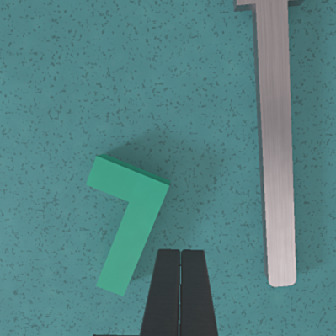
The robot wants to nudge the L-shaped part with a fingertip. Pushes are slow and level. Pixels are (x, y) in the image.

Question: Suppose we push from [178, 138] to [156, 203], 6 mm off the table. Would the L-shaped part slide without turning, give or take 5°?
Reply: No
